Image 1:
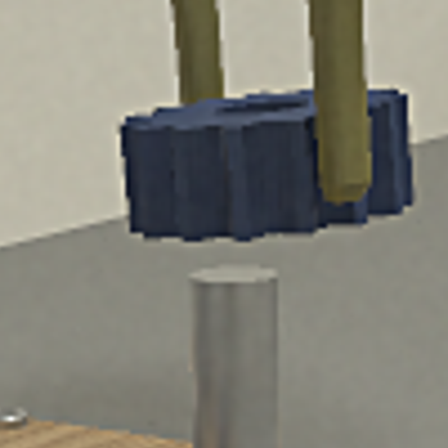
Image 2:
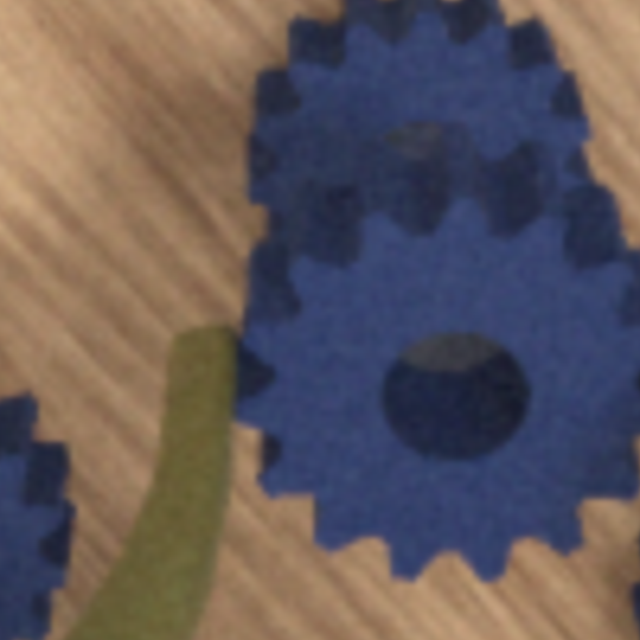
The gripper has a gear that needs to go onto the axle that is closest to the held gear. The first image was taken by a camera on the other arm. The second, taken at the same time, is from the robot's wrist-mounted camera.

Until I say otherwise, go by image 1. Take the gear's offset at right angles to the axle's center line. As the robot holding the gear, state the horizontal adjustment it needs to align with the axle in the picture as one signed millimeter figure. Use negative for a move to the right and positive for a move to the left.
+4.1 mm
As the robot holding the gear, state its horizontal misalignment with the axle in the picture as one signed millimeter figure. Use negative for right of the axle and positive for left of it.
-4.1 mm
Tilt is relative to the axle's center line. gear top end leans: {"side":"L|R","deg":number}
{"side":"L","deg":4}
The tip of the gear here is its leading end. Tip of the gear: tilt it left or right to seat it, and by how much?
Left by 4°
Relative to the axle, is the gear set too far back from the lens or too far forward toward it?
Too far back from the lens, 1.9 mm.
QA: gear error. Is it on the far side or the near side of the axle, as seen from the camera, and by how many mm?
Far side, 1.9 mm
